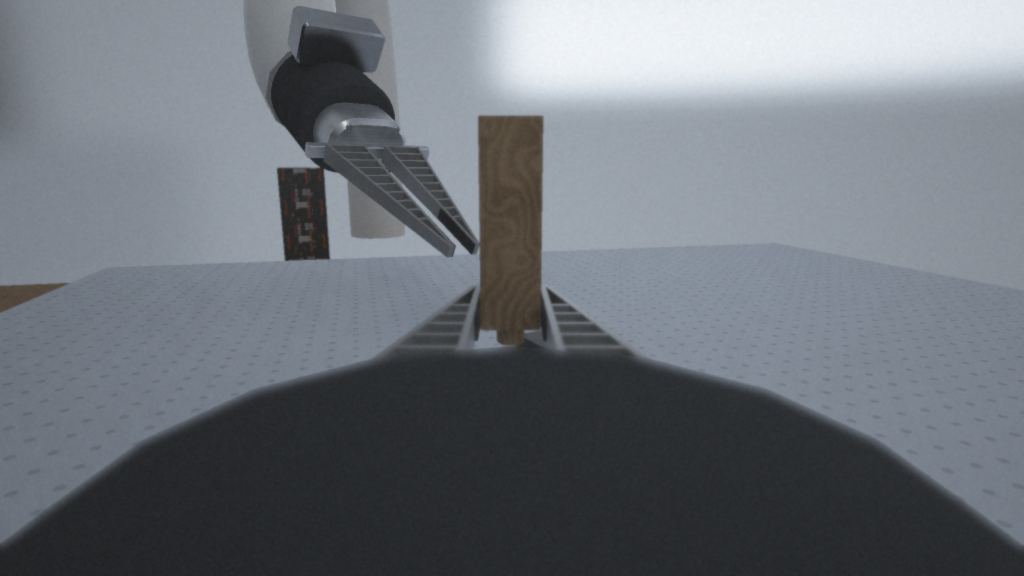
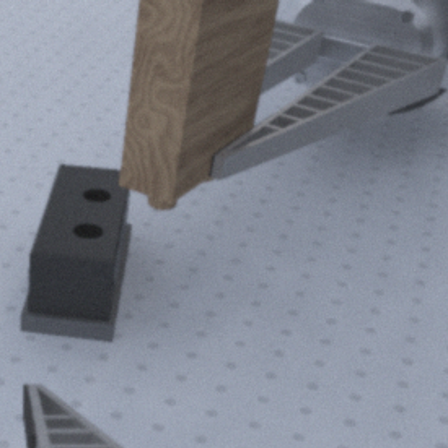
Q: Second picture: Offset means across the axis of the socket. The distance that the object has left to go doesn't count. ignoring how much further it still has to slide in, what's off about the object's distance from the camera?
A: it's too close
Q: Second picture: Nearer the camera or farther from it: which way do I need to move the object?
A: Farther from it.
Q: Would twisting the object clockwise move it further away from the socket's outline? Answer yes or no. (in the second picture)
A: Yes
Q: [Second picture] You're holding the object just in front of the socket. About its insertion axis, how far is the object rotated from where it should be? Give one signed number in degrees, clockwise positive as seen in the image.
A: +28°
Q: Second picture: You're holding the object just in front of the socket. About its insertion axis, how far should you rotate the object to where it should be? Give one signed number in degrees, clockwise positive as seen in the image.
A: -28°
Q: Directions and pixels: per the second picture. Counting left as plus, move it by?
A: 27.2 mm
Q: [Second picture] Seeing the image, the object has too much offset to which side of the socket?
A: The right
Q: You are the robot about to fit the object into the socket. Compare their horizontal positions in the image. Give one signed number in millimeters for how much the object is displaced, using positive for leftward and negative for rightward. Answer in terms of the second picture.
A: -27.2 mm
